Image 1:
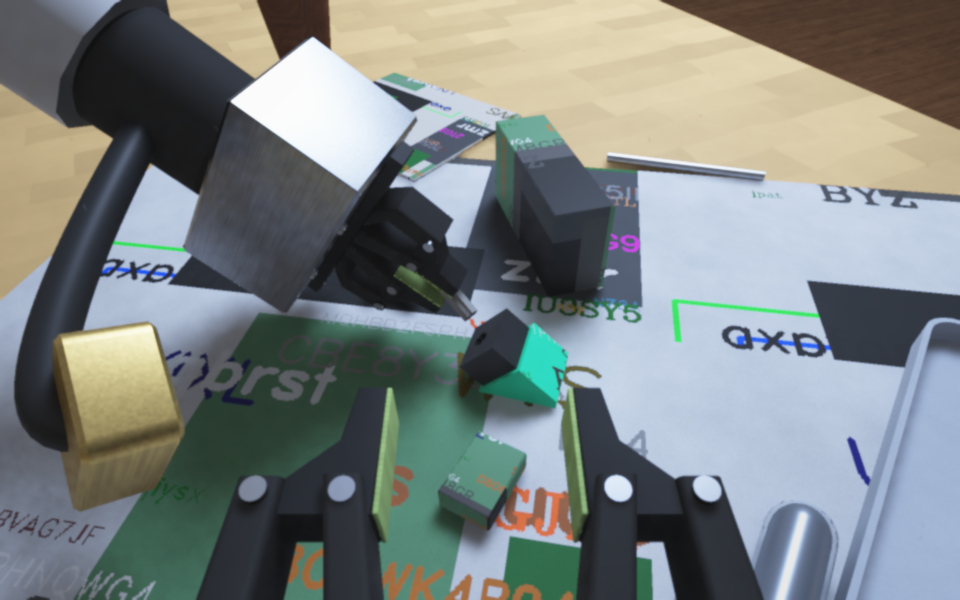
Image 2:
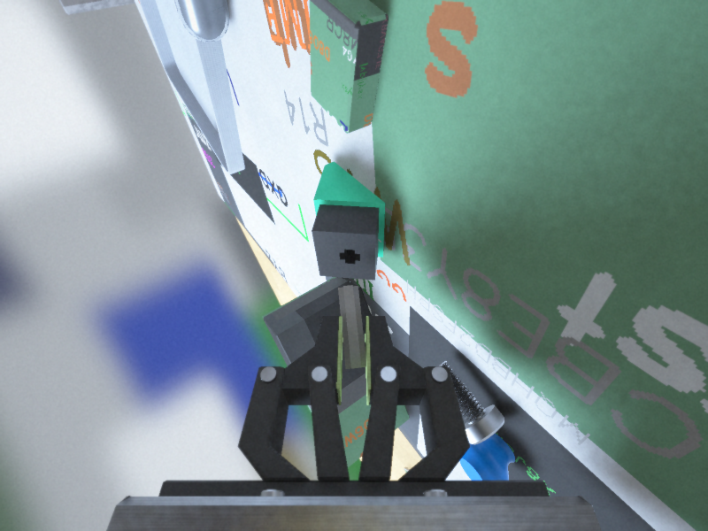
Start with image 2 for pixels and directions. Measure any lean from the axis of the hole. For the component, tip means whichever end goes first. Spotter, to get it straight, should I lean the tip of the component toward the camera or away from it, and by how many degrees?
Away from the camera, 24°
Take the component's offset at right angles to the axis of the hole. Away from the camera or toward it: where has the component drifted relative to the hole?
Away from it
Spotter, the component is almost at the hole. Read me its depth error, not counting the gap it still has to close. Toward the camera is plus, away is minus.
-8 mm
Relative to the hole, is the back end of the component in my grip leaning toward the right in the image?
Yes
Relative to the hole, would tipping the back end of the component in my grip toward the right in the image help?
No
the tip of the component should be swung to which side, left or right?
right
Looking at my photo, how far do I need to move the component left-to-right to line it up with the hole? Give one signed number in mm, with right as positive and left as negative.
-1 mm
